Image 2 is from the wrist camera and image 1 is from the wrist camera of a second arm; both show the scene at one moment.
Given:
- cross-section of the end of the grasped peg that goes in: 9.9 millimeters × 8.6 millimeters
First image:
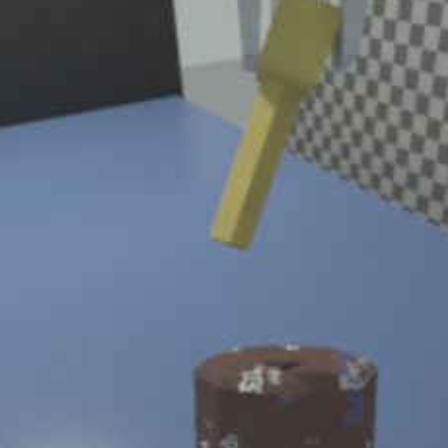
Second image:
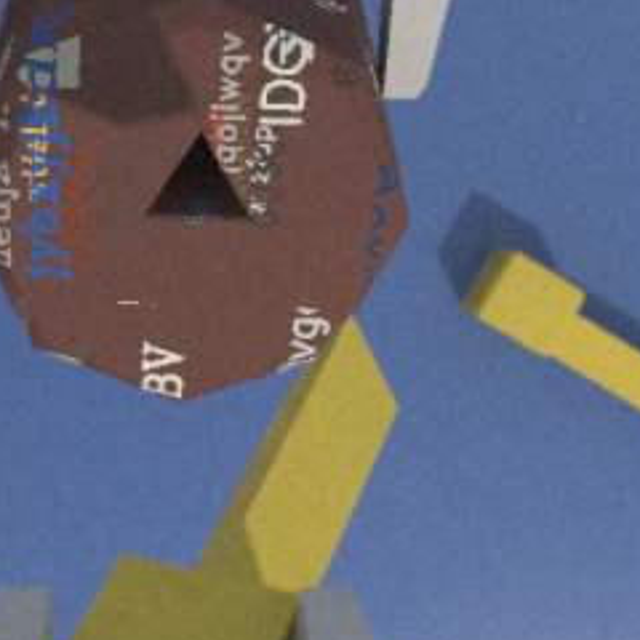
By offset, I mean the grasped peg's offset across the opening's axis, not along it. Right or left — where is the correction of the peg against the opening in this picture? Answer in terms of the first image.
Right
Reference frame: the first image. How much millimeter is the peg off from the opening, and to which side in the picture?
13.0 mm to the left
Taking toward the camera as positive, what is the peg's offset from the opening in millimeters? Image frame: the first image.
-1.8 mm
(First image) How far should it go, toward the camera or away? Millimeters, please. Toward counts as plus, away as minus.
+1.8 mm
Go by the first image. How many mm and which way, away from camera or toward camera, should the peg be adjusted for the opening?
1.8 mm toward the camera.
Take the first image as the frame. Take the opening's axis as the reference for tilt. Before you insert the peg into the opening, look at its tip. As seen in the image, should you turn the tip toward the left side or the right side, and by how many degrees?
The right side, 20 degrees
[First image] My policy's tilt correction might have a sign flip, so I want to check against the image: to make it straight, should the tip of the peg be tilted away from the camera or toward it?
The tip should be tilted away from the camera.
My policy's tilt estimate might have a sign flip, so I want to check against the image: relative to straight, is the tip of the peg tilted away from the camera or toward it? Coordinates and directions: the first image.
The tip is tilted toward the camera.
